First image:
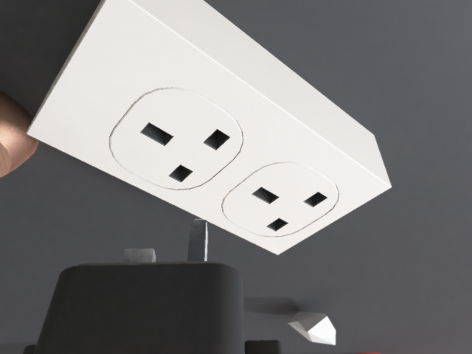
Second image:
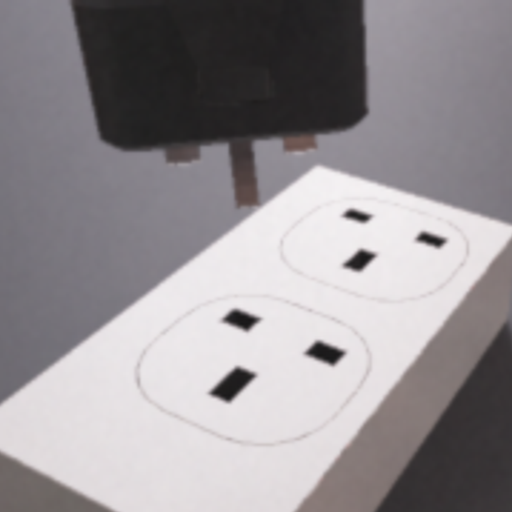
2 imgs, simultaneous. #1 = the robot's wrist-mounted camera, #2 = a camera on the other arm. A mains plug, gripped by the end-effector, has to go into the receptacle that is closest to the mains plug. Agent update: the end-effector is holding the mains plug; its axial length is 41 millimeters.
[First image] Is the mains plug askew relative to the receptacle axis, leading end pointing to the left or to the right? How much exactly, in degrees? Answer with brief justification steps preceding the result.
Leading end at (167, 251)
20 mm back along its center line: (159, 320)
If it were straight, that would be at (158, 321)
The difference has a component of 1.3 px to the right
At about 4.16 px/mm, that's 1.3 / 4.16 = 0.3 mm
Its tail end leans asin(0.3 / 20) = 1° that way, so its leading end points to the left
Final answer: Left, 1°
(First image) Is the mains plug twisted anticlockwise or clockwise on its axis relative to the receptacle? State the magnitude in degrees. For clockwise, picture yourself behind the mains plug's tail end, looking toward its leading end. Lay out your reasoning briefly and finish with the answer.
Across its leading end, its midline runs from (126, 252) to (209, 250)
Matched to the receptacle, that would run from (130, 235) to (201, 265)
So it's rolled about 40° anticlockwise
Final answer: Anticlockwise, 40°
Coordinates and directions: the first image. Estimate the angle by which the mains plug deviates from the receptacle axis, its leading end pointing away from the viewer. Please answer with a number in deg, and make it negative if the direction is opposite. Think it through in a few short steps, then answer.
If it were straight, the mains plug would be seen about 58° from end-on
It's seen about 55° from end-on
Its tail end leans 58 - 55 = 3° toward the viewer, so its leading end points away from the viewer
Final answer: 3
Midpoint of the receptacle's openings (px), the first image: (175, 145)
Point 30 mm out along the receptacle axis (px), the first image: (164, 213)
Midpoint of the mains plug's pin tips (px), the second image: (245, 178)
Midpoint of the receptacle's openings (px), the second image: (255, 361)
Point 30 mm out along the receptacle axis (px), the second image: (246, 242)
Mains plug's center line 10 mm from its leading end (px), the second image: (239, 129)
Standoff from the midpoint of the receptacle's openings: 42.8 mm
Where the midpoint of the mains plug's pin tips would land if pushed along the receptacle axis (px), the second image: (258, 354)
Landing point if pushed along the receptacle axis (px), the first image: (182, 146)
